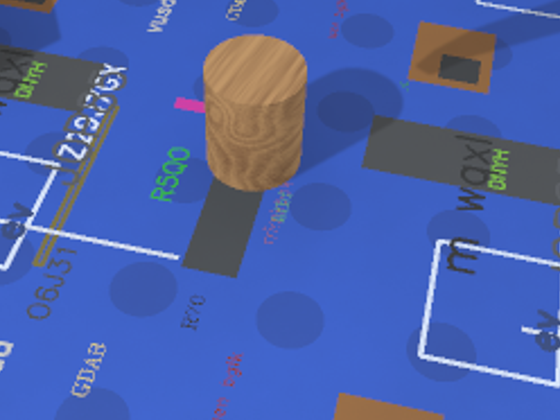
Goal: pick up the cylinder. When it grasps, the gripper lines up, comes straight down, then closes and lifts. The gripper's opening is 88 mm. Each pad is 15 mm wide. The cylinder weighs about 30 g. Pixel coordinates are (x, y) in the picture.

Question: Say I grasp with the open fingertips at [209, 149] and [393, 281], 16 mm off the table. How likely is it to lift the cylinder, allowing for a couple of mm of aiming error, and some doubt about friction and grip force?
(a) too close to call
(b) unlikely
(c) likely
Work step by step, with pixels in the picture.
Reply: Way in: a finger hits the cylinder at [204, 71].
Answer: b
